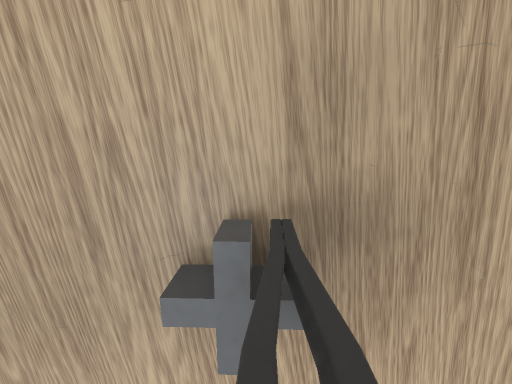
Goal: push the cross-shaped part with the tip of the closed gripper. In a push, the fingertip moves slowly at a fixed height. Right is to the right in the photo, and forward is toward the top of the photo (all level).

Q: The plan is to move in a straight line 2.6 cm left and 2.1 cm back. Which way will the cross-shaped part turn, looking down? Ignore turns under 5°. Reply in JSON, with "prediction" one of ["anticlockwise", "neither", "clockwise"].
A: {"prediction": "anticlockwise"}

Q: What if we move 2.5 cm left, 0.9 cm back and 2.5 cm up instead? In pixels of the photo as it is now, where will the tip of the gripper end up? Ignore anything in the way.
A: [234, 269]

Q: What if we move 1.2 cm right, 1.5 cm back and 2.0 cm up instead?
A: [306, 274]
